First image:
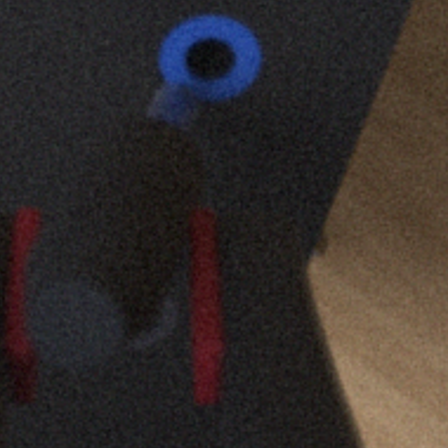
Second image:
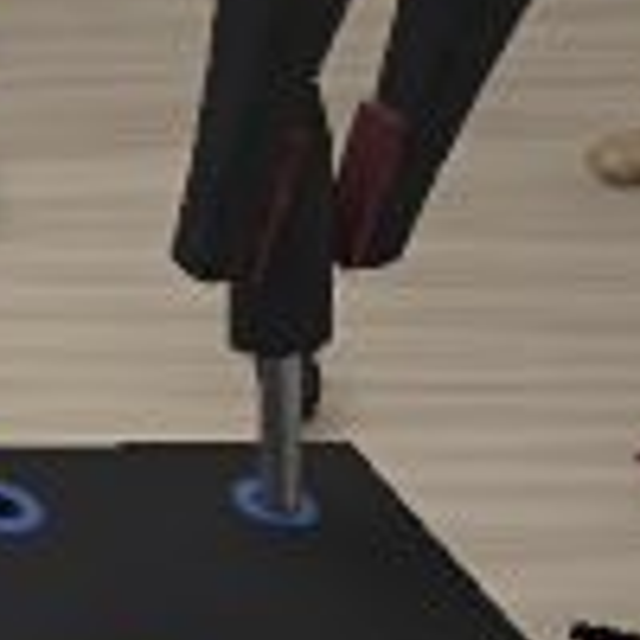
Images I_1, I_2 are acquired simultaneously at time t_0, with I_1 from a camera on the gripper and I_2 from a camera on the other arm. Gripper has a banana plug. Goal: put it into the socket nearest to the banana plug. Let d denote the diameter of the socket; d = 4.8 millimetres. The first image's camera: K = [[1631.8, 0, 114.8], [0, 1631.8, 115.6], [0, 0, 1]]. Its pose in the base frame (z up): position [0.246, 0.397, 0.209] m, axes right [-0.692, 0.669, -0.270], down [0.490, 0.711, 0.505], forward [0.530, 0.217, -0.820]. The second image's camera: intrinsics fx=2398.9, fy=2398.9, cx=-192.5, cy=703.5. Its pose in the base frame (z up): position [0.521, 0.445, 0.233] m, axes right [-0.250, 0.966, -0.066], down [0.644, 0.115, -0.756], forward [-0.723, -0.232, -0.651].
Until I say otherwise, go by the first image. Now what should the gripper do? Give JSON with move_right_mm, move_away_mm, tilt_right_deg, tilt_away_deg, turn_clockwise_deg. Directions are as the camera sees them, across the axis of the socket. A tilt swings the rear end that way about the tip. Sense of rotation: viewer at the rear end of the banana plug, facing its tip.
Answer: {"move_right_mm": 3.1, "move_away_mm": -3.2, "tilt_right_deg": 9, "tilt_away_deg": 16, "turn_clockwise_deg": 0}
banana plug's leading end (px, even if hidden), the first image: x=177, y=101
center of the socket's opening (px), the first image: x=210, y=59
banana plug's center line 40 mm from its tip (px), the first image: x=89, y=292
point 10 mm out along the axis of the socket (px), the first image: x=213, y=123
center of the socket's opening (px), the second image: x=275, y=502
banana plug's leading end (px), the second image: x=280, y=507
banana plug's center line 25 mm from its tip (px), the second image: x=278, y=271
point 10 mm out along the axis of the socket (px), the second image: x=304, y=419
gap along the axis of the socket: 0.19 cm
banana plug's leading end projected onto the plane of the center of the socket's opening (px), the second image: x=274, y=523
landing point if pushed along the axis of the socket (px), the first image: x=177, y=89
